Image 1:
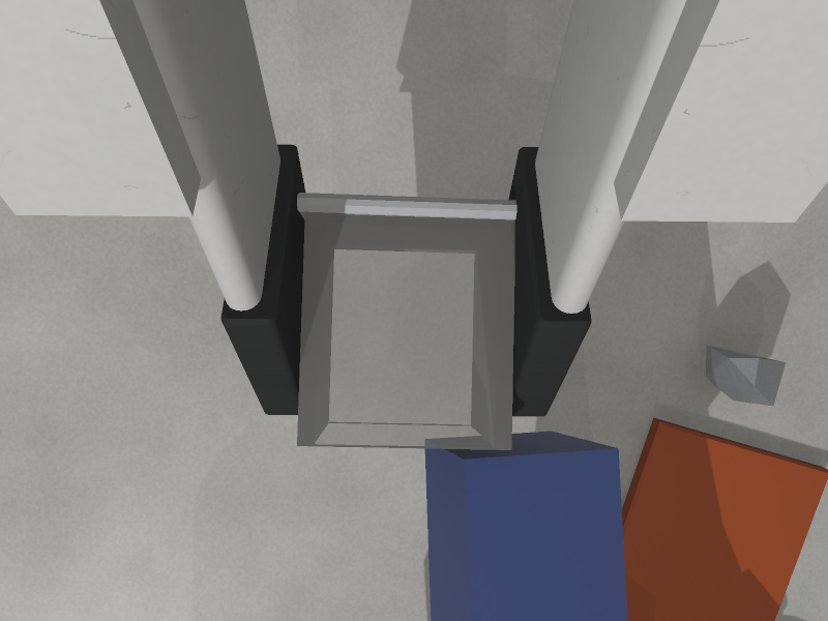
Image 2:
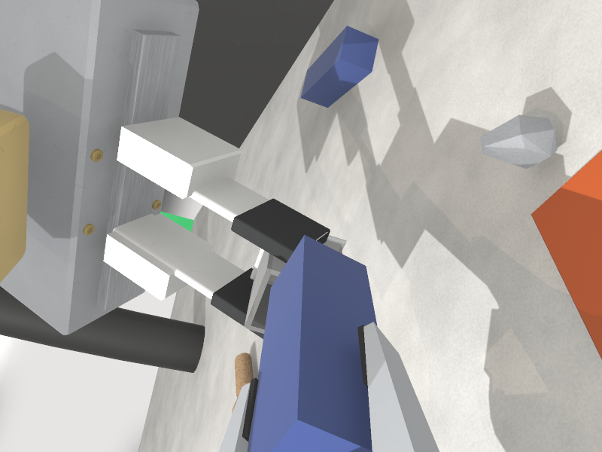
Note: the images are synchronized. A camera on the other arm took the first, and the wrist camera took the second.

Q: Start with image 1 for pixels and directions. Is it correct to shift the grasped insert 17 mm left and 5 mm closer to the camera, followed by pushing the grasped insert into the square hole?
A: No. Swing the grasped insert's tail end 3.4° left, pivoting on its tip. Twist it 9.8° counterclockwise, as seen from its tail end. Then make that move, and slide it straight in.
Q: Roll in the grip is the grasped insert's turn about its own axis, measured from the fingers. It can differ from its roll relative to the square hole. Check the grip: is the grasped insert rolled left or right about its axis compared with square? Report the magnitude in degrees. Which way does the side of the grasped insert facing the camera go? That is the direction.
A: 25.9° left
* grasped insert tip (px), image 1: (513, 443)
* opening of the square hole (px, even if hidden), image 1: (402, 434)
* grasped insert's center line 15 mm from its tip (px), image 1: (517, 541)
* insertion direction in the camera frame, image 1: [0.03, -1.00, 0.05]
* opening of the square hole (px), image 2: (293, 310)
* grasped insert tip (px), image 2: (317, 277)
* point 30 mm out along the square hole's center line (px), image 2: (288, 376)
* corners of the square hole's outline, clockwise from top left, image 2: (270, 274), (337, 294), (313, 343), (250, 325)
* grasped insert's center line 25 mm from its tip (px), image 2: (318, 324)
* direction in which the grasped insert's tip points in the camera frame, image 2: [0.02, -0.44, 0.90]
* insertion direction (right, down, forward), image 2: [0.03, -0.50, 0.87]
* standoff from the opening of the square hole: 1 mm
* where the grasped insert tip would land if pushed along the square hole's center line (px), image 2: (317, 274)
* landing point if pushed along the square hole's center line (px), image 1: (513, 433)
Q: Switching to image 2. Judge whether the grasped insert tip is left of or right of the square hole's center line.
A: right
